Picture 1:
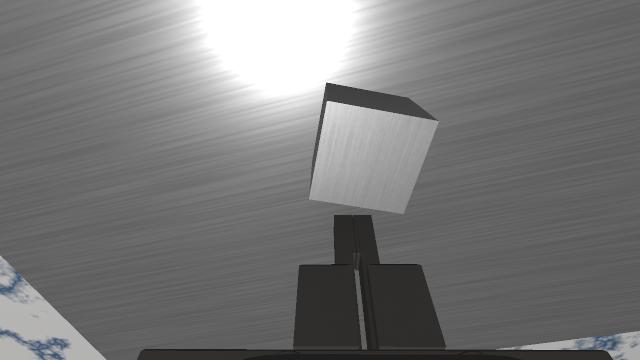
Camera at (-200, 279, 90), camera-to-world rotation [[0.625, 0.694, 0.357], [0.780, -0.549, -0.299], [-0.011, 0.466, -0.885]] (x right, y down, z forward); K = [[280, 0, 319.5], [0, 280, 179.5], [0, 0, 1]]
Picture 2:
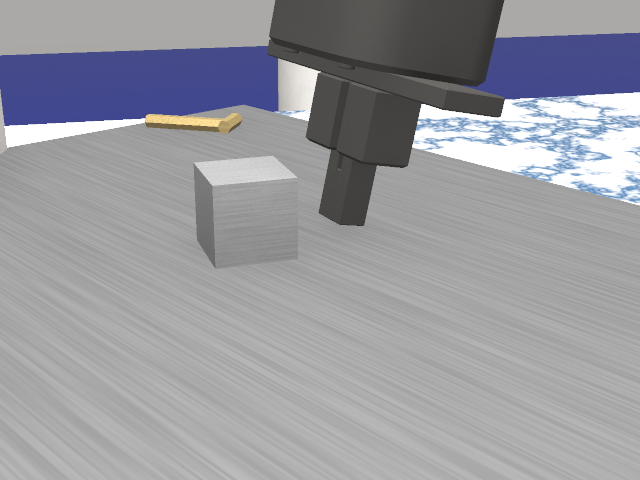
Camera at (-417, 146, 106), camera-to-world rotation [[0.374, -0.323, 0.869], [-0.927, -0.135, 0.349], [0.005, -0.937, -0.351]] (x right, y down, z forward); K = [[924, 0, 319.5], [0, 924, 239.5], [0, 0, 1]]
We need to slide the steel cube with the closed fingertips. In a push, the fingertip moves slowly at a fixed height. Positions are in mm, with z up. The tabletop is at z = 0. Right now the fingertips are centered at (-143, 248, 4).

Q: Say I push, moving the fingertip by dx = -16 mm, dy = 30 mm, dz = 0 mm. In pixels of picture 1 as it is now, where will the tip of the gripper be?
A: (399, 145)

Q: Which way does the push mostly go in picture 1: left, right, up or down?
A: up

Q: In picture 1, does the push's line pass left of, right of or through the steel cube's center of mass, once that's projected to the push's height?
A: Right of it

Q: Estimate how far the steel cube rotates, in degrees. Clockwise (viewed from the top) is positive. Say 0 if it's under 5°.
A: -35

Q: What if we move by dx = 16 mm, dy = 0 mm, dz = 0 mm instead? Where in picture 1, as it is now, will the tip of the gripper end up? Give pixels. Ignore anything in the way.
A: (375, 248)
